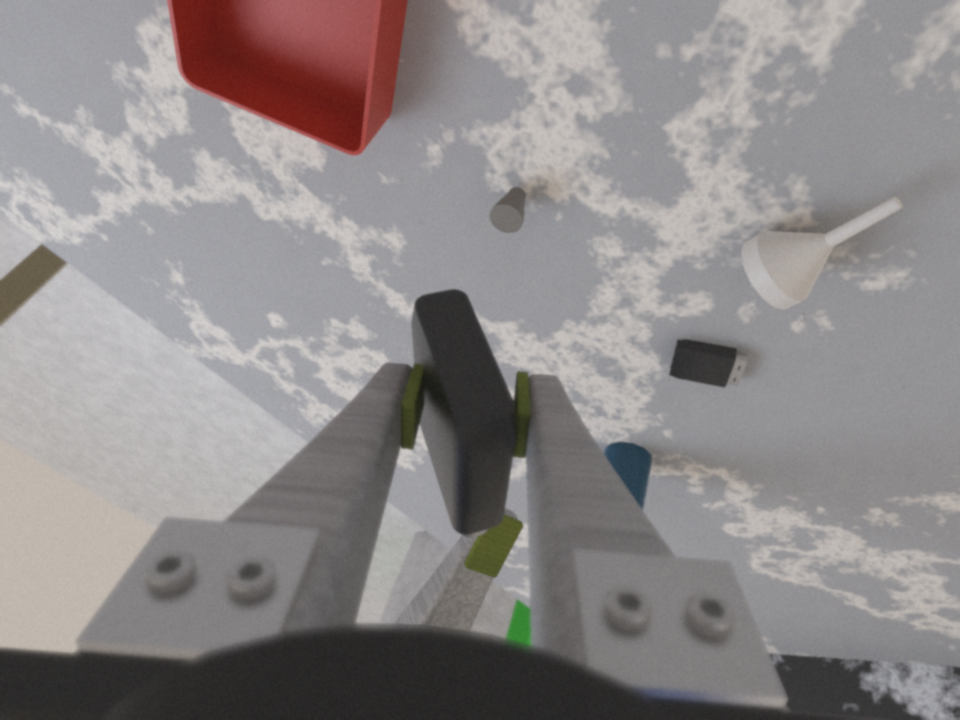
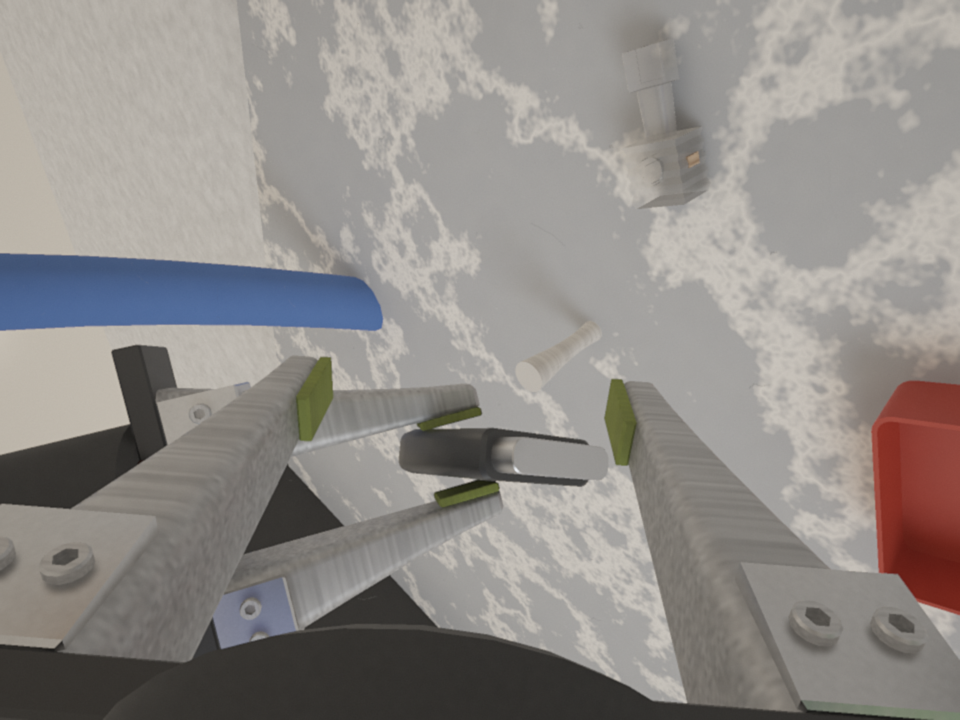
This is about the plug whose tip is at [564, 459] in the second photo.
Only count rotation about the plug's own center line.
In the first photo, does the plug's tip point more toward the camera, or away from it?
Away
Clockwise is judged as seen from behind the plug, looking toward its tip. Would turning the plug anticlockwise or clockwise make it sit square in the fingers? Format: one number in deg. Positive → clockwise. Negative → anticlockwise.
22
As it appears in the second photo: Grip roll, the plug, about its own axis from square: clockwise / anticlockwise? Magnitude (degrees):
22° clockwise
